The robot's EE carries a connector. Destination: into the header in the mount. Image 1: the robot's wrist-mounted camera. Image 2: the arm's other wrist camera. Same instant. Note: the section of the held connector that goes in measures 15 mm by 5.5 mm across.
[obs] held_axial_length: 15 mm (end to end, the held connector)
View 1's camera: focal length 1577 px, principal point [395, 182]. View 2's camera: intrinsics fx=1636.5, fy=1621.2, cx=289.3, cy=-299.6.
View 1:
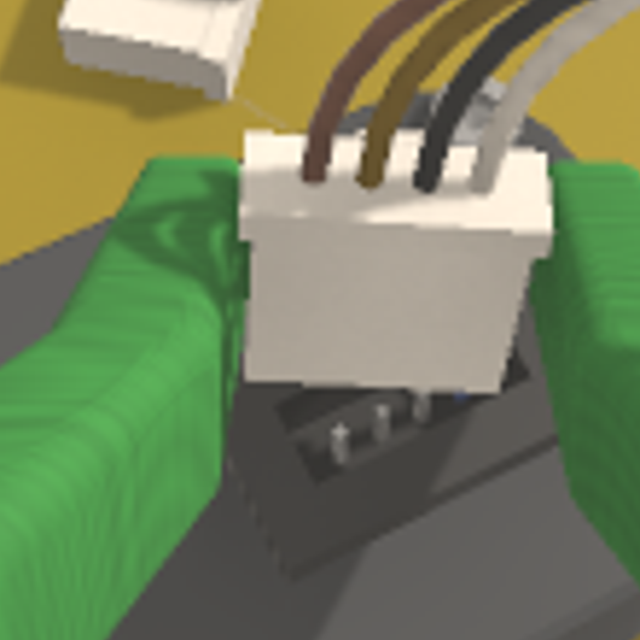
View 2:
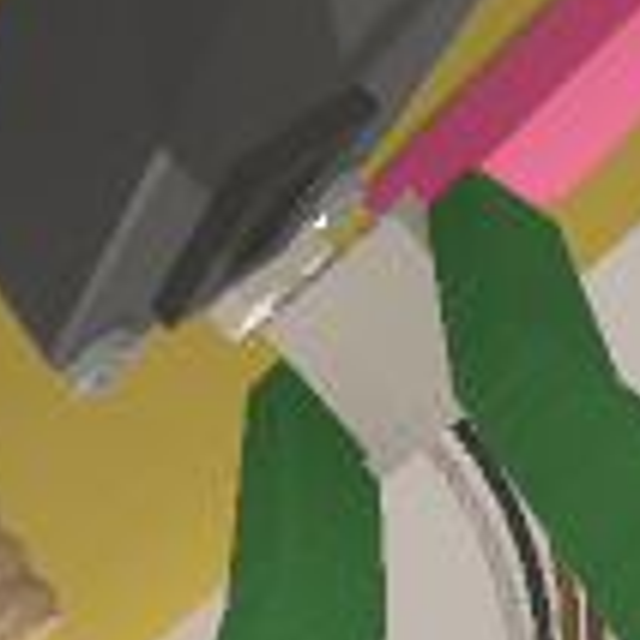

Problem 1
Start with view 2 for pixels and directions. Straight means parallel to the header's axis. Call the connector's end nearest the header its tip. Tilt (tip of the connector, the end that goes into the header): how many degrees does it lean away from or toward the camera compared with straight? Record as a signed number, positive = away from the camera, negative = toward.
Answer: -14°
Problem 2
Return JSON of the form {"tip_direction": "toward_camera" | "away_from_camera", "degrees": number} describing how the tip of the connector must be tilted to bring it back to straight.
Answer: {"tip_direction": "away_from_camera", "degrees": 14}
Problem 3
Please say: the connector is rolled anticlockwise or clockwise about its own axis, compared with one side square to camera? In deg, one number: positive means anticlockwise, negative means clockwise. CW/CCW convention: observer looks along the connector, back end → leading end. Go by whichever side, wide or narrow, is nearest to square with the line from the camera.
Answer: +27
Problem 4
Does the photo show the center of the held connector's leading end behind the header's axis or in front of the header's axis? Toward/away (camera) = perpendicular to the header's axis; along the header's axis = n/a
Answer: in front
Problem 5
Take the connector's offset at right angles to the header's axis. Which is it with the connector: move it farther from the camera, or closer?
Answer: Move it farther from the camera, 0.8 mm.
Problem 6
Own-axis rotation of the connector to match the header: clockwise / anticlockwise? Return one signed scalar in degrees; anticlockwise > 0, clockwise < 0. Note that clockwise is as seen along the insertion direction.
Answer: +28
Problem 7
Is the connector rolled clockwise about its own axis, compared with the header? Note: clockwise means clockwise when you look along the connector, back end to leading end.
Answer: yes
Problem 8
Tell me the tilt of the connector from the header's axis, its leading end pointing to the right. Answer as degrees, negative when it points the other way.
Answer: -2
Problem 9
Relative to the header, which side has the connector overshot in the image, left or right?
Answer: Right
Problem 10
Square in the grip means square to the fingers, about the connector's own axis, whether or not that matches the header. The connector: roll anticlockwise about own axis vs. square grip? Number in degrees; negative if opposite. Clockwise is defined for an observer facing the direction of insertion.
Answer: +1
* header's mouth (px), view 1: [403, 390]
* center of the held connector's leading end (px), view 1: [371, 352]
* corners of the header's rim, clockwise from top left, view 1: [272, 405], [486, 302], [532, 377], [315, 485]
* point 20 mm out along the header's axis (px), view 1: [415, 238]
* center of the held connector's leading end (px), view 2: [334, 256]
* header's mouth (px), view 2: [273, 221]
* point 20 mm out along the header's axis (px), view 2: [442, 429]
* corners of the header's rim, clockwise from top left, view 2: [278, 190], [331, 155], [269, 250], [218, 285]
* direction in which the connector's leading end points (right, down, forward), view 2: [-0.68, -0.72, 0.17]
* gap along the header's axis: 5.3 mm
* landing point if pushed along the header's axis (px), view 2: [291, 203]
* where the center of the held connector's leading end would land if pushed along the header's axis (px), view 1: [370, 387]
